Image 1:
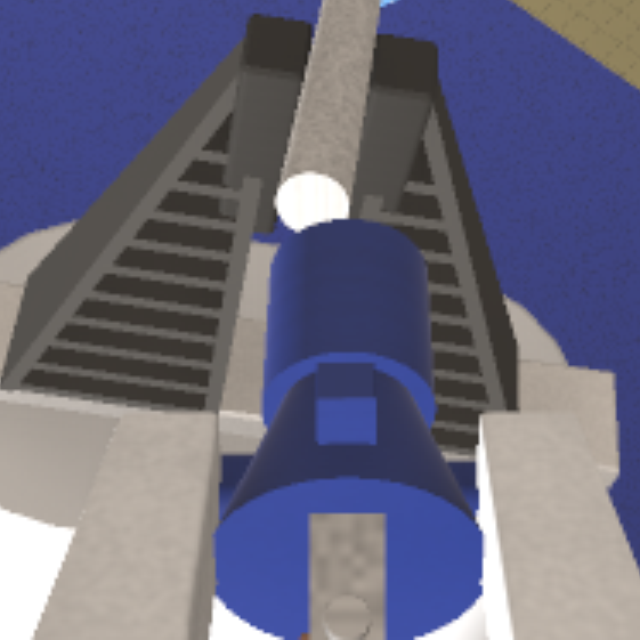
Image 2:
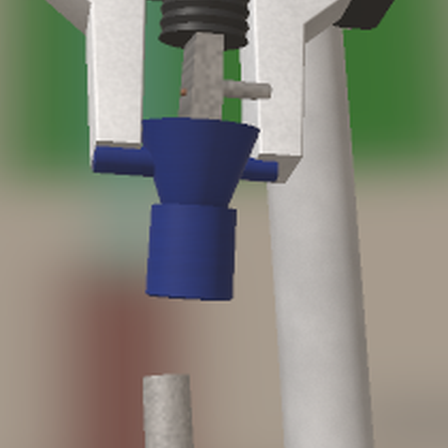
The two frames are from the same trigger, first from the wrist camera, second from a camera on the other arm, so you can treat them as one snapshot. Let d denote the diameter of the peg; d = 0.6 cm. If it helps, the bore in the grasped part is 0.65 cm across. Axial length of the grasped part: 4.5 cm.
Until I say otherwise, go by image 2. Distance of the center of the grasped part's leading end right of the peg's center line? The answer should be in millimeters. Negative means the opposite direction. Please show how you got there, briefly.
Leading end at (189, 297), peg at (165, 376)
Gap along the axis ≈ 9.6 mm
Pushed straight on, it lands at (193, 374)
Its miss has a component of 28.0 px right
Scale that way ≈ 7.84 px/mm
Offset = 28.0 / 7.84 = 3.6 mm
Final answer: +3.6
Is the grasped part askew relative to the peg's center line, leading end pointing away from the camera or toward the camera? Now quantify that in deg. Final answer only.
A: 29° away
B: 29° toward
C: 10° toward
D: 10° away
D
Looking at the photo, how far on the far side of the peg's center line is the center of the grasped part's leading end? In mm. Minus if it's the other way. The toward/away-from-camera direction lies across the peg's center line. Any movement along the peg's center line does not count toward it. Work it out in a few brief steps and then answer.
Image 2: leading end at (189, 297), peg at (165, 376)
Image 1: leading end at (348, 272), peg at (312, 204)
Let g be the gap along the axis, d the offset away from image 2's camera, and s the offset to the right in image 2
s ≈ 3.6 mm
In image 2 it looks 9.5 mm out along the axis: 1.0 g - 0.05 d = 9.5
In image 1 it looks 4.2 mm out along the axis: 0.58 g - 0.81 d = 4.2
Solving: g = 9.6 mm, d = 1.7 mm
Final answer: +1.7
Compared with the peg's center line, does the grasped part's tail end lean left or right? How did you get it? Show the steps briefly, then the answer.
Leading end at (189, 297)
30 mm back along its center line: (201, 76)
If it were straight, that would be at (175, 85)
The difference has a component of 25.0 px right
At about 6.98 px/mm, that's 25.0 / 6.98 = 3.6 mm
Its tail end leans asin(3.6 / 30) = 7° that way, so its leading end points left
Final answer: Right
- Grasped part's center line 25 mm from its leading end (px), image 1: (348, 604)
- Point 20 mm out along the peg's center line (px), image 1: (278, 380)
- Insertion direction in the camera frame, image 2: [0.06, 0.92, -0.40]
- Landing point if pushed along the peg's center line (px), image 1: (359, 195)
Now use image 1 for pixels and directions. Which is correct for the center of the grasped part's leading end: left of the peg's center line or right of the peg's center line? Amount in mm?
Right, 3.6 mm
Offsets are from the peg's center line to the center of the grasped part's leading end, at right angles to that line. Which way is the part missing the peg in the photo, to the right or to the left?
It's missing it to the right.
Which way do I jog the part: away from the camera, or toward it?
away
